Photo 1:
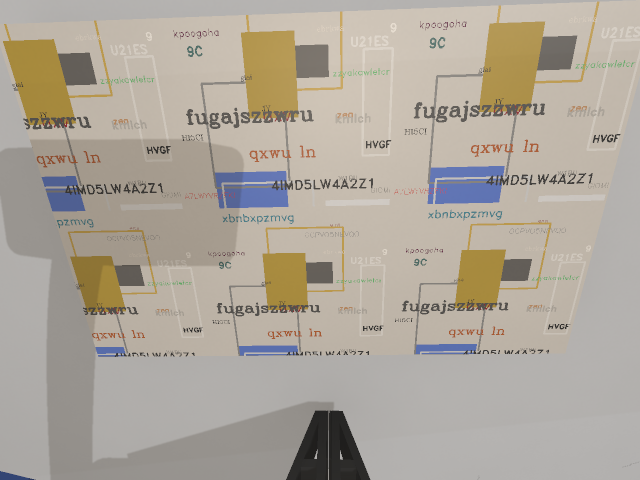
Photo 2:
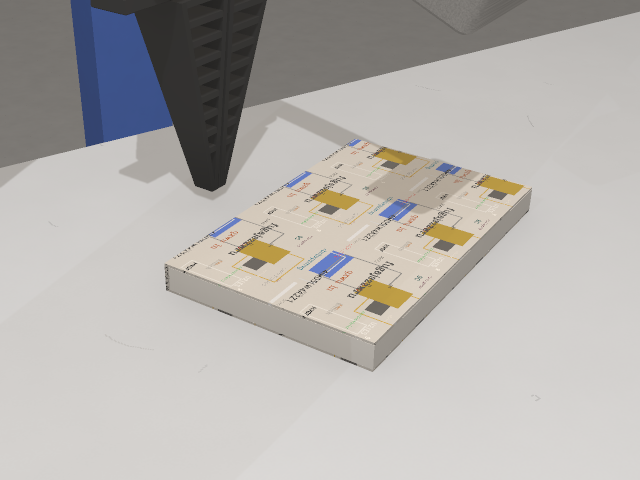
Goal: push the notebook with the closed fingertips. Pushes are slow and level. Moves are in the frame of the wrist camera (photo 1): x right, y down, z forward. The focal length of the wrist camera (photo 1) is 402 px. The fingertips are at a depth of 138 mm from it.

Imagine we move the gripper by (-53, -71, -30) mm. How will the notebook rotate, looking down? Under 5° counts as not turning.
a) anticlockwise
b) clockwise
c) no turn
b

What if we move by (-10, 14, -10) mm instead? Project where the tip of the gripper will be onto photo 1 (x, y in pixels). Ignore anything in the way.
(298, 478)
